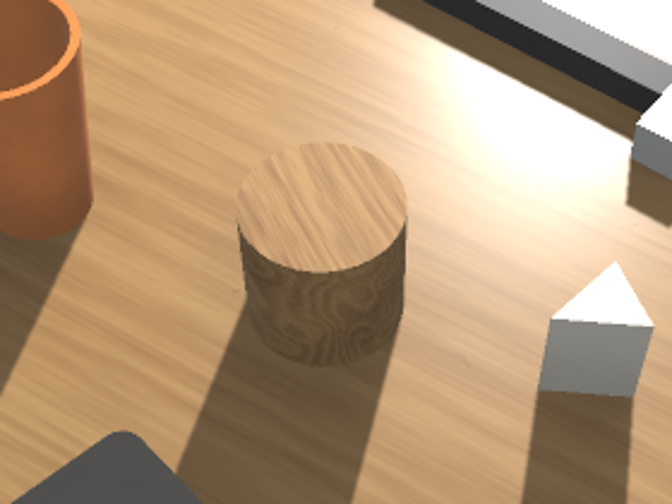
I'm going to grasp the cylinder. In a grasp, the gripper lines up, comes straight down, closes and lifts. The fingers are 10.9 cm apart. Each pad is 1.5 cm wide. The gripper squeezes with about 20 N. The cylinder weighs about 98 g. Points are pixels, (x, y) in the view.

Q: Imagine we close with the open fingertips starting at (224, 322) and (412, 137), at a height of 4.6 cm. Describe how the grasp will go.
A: It's held firmly, and lifts cleanly.
